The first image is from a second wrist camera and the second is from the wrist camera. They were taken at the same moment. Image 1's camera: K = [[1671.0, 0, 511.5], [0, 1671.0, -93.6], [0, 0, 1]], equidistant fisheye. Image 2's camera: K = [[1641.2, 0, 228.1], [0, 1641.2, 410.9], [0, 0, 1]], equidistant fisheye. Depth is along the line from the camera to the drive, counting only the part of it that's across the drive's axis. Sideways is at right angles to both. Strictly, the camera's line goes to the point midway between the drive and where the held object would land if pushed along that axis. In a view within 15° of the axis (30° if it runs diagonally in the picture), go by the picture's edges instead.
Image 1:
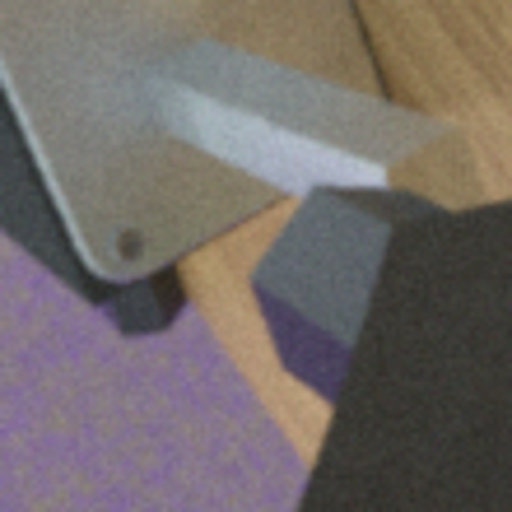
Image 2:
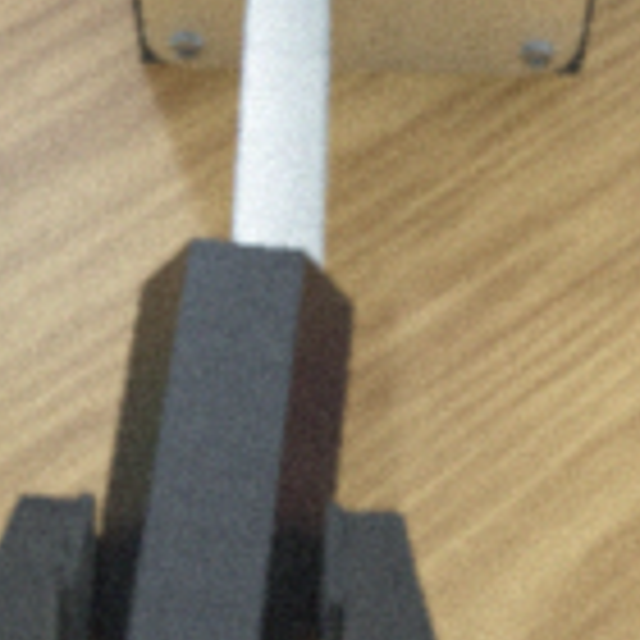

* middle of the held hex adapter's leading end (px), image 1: [343, 277]
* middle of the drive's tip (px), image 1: [438, 190]
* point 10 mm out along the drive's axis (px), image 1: [496, 214]
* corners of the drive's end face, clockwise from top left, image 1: [381, 171], [461, 124], [492, 208], [414, 256]
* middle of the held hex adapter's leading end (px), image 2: [248, 292]
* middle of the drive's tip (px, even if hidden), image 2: [274, 353]
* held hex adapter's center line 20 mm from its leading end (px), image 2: [222, 482]
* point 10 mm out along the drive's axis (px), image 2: [270, 440]
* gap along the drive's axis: 1 mm
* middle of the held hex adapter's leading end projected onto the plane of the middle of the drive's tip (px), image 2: [248, 285]
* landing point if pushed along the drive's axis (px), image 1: [338, 275]
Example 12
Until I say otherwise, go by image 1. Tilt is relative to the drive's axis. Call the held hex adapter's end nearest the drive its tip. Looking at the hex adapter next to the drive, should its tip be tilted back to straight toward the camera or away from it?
Its tip should be tilted back away from the camera.
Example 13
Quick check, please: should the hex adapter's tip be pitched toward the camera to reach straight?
No
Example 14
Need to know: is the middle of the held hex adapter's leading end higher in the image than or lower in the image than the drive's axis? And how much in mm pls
11 mm lower
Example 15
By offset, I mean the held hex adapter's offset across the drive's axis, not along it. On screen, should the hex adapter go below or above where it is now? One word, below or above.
above
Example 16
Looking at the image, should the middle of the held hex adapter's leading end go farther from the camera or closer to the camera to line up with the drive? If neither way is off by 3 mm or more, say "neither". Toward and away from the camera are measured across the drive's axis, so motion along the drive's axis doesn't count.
farther
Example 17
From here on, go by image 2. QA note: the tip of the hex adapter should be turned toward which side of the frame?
Left
